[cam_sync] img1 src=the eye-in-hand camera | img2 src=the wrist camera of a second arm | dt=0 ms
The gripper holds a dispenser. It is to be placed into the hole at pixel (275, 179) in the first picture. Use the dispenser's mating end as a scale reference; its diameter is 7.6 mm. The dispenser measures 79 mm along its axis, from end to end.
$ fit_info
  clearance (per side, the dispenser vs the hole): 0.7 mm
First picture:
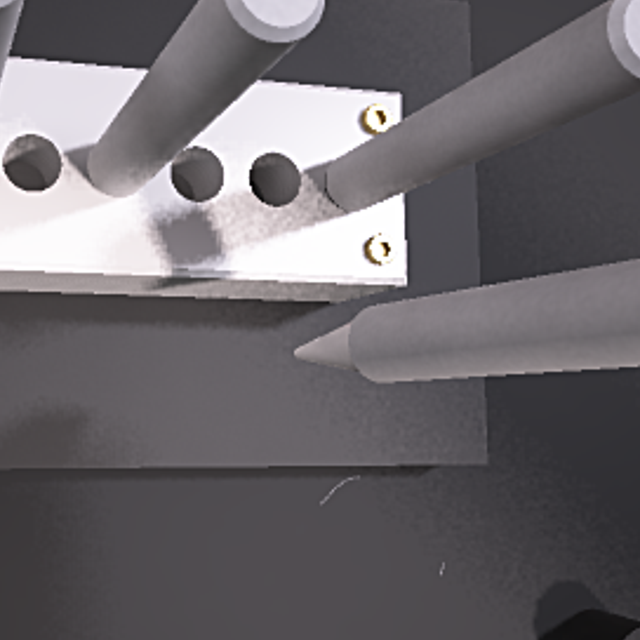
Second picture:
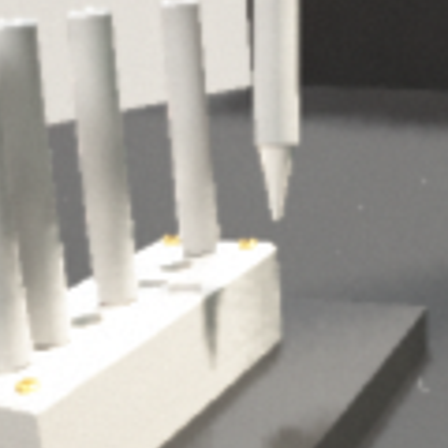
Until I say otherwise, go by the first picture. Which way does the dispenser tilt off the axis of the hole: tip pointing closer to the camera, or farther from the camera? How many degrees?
closer, 11 deg
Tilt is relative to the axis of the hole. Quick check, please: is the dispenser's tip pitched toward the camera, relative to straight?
Yes
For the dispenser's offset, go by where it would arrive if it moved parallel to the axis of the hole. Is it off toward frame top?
No
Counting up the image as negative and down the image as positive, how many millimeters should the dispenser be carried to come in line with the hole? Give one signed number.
-25.6 mm
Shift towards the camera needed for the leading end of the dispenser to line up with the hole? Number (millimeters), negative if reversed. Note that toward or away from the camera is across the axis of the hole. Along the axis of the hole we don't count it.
-13.0
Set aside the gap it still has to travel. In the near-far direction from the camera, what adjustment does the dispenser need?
Move it farther from the camera.
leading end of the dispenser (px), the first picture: (298, 353)
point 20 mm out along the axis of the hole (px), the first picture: (331, 144)
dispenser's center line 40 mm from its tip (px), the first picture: (534, 325)
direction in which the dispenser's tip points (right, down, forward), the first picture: [-0.42, 0.13, 0.90]
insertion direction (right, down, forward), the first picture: [-0.23, 0.12, 0.97]
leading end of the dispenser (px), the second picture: (276, 219)
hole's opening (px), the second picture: (175, 266)
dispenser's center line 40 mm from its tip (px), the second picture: (275, 39)
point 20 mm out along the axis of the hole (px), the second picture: (167, 185)
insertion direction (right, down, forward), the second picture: [0.07, 0.98, 0.21]
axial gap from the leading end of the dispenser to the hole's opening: 13.4 mm
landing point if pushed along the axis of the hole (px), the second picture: (281, 277)
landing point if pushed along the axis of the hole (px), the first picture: (262, 358)
